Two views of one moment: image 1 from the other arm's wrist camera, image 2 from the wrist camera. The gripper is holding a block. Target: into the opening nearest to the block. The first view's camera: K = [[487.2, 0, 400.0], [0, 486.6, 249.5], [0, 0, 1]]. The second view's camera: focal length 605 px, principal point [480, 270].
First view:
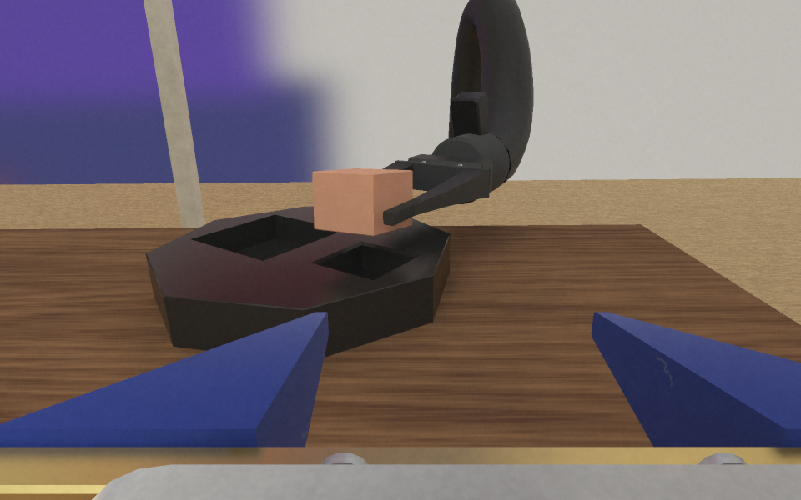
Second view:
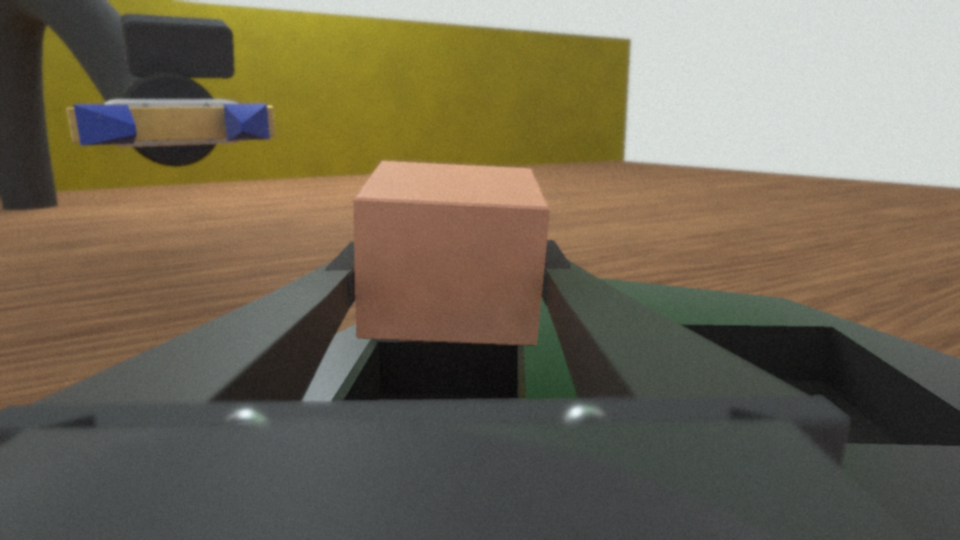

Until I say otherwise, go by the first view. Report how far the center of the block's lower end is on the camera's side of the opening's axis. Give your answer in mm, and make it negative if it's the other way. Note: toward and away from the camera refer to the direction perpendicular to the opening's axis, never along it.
-5

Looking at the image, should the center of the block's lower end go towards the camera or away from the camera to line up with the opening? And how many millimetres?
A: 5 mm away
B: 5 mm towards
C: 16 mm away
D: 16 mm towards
B
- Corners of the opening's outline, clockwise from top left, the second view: [378, 336], [517, 338], [519, 403], [339, 399]
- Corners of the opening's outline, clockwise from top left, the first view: [314, 262], [361, 242], [417, 255], [373, 278]
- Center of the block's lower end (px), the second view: [449, 306]

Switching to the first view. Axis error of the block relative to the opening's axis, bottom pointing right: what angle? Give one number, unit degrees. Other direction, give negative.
-1

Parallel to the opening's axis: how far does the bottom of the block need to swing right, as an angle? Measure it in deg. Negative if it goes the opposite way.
1

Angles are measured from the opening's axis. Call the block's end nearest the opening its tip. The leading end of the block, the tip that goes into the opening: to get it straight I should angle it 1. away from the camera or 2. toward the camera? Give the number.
1

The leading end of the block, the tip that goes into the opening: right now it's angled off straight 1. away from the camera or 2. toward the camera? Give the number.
2
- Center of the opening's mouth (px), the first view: [366, 258]
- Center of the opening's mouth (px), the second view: [439, 365]
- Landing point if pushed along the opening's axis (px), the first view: [365, 256]
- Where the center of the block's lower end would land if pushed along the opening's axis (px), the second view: [450, 370]

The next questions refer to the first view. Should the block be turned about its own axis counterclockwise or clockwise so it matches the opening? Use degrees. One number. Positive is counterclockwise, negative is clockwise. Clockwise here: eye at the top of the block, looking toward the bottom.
-4

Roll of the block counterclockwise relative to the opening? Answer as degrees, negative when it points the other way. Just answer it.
4

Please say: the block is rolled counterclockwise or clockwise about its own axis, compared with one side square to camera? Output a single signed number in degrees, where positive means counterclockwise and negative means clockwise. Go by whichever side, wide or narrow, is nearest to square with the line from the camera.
-35
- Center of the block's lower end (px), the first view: [364, 227]
